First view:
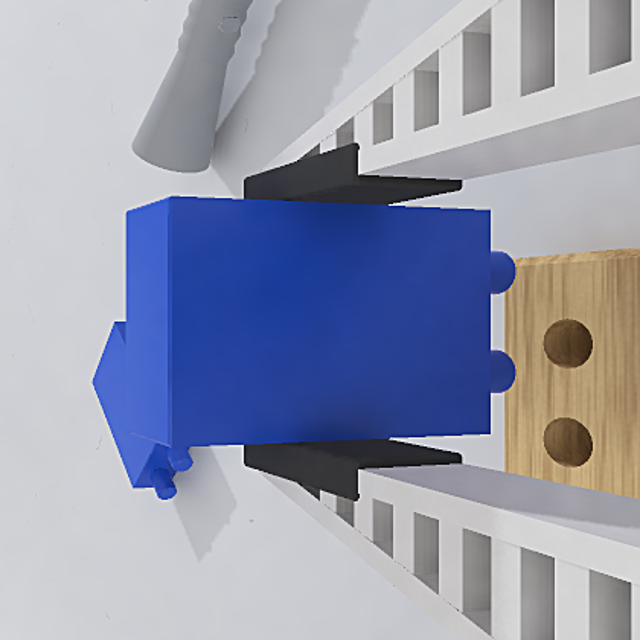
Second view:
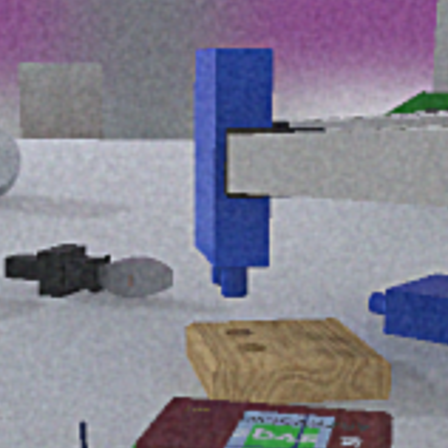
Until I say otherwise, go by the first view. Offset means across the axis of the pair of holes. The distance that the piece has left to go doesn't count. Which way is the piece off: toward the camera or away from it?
Away from the camera, 1.9 mm.
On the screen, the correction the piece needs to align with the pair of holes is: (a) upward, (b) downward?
(b) downward
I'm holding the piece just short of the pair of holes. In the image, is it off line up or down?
up
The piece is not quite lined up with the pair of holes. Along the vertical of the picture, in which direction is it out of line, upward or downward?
Upward
